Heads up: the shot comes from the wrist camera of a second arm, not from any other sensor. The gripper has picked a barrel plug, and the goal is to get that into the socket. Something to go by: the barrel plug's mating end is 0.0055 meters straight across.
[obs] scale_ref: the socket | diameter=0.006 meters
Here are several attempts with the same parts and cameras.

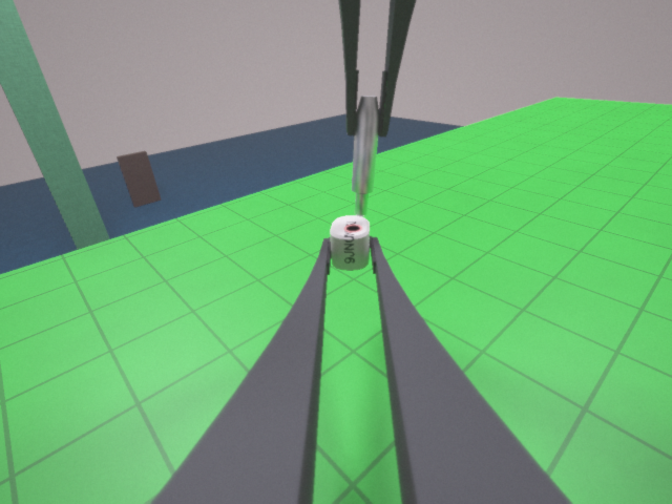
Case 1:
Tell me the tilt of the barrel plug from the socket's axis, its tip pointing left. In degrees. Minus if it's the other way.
4.4
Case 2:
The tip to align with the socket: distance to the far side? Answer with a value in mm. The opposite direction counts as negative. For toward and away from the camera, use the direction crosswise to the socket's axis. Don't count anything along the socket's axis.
-7

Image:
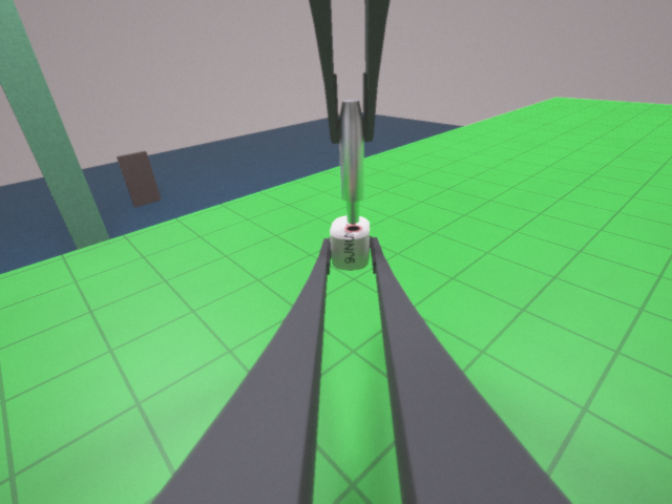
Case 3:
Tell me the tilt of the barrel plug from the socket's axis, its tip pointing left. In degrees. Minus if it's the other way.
0.0
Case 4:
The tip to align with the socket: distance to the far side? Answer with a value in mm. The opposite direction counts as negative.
0

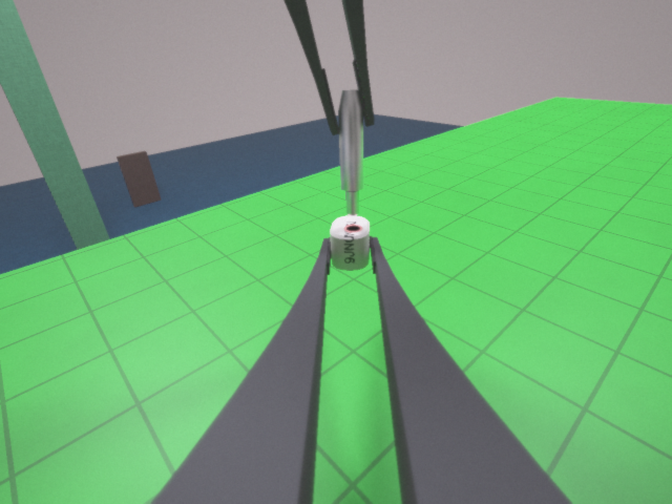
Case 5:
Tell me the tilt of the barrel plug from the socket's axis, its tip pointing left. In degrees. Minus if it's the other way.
0.1
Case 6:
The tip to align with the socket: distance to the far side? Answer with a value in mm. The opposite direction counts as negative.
-1

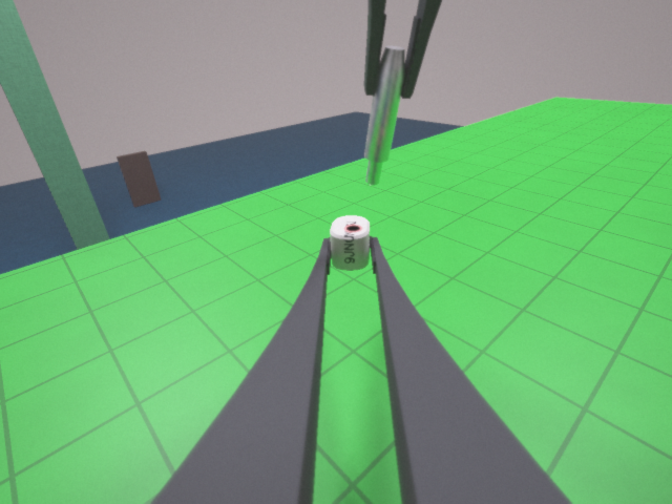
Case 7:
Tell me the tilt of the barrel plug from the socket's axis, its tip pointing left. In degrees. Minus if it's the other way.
8.1

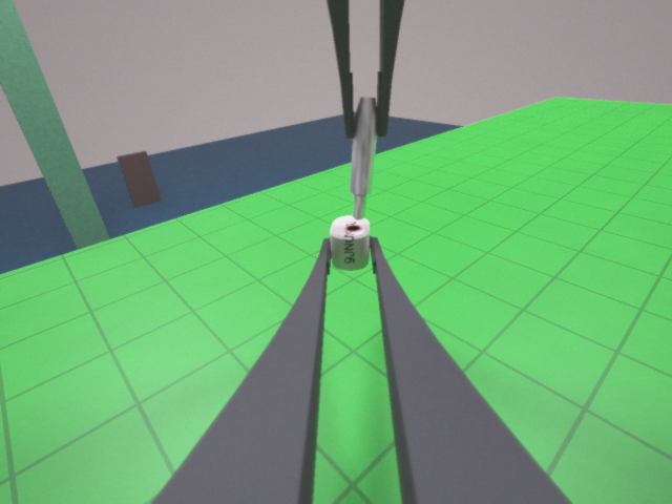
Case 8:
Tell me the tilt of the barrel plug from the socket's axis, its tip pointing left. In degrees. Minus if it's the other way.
5.0
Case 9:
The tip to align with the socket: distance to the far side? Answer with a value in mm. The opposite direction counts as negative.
-3
